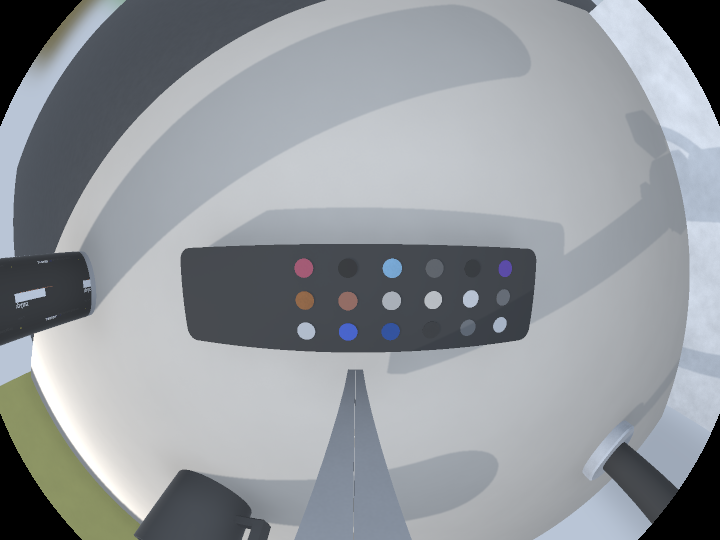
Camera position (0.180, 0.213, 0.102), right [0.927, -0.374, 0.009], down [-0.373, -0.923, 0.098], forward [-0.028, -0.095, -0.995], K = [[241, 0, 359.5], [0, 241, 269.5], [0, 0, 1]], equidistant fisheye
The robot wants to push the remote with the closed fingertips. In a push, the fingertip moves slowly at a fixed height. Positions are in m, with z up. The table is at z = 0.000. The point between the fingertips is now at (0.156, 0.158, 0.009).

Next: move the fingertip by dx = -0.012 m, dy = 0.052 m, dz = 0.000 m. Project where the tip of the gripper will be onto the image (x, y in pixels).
(279, 286)

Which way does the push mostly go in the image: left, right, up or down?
up

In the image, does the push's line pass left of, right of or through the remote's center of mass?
Left of it

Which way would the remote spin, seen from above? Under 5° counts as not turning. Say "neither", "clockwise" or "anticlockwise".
clockwise
